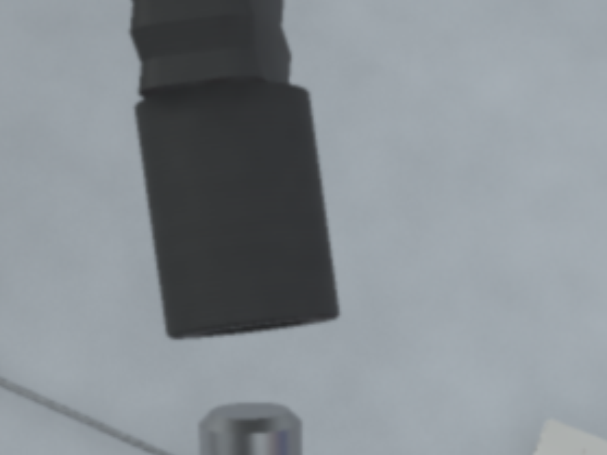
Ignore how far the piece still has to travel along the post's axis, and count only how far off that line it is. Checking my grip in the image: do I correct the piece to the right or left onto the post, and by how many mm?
Left, 1 mm

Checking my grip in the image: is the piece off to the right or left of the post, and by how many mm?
Right, 1 mm

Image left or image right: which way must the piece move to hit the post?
Image left

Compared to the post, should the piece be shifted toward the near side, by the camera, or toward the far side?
Toward the far side, 1 mm.

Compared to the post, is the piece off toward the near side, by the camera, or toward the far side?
Toward the near side, 1 mm.

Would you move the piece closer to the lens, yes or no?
No

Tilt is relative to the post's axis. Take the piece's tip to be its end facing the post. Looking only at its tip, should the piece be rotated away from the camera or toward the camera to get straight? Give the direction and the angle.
Away from the camera, 12°

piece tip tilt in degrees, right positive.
6

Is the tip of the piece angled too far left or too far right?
Too far right

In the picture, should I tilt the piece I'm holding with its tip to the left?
Yes
